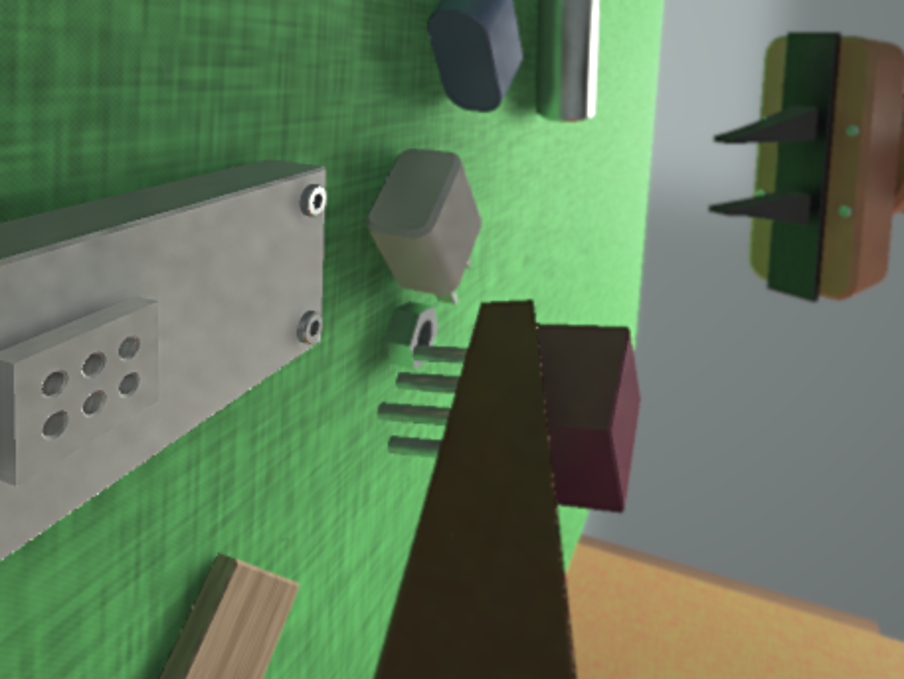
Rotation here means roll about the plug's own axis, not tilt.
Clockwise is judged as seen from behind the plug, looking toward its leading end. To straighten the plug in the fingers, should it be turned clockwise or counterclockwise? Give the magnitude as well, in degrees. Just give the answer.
12 degrees counterclockwise

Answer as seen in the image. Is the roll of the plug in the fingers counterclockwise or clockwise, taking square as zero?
Clockwise
